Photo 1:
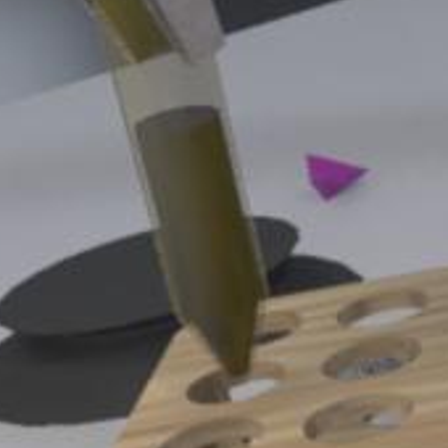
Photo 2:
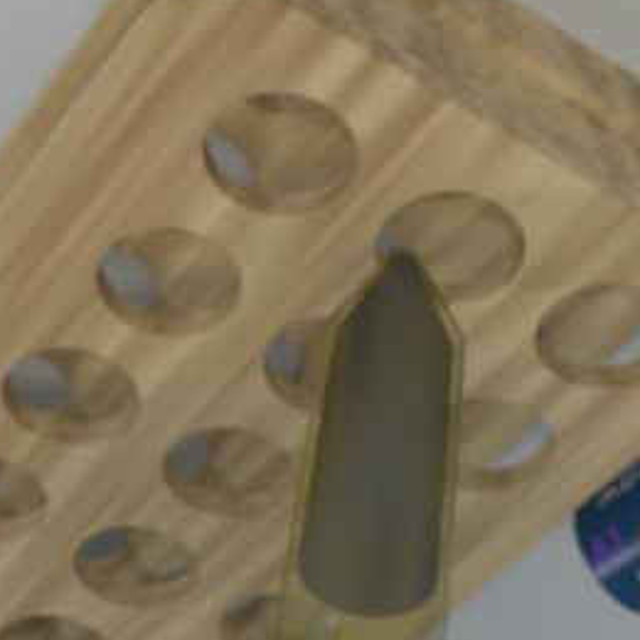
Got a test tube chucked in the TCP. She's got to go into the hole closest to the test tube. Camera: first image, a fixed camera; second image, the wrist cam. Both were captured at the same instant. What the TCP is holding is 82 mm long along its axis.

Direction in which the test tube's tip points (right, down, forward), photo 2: [0.12, -0.57, 0.81]
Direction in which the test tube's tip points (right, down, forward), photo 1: [0.16, 0.85, 0.50]
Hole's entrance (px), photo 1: (235, 381)
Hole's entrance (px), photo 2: (450, 249)
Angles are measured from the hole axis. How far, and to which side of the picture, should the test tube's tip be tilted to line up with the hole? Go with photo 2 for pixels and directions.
5° to the left
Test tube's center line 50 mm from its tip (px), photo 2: (362, 612)
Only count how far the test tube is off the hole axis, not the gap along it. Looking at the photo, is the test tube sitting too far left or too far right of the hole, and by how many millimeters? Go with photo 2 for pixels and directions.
Too far left, 5.6 mm
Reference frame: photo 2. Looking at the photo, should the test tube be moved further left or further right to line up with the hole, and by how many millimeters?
Further right, 5.6 mm
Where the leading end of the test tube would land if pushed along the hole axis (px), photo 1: (244, 391)
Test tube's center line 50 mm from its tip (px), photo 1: (170, 91)
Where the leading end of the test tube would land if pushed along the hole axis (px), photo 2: (403, 243)
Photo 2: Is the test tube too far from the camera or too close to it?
Too close to the camera, by 1.3 mm.
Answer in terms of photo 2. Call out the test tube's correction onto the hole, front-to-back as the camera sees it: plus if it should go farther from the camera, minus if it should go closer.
+1.3 mm
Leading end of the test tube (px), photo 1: (240, 376)
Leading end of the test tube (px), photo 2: (403, 258)
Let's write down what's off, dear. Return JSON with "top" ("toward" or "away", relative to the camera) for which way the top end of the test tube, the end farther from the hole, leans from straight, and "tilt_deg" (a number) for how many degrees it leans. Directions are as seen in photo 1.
{"top": "toward", "tilt_deg": 5}
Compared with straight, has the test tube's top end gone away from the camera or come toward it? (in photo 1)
Toward
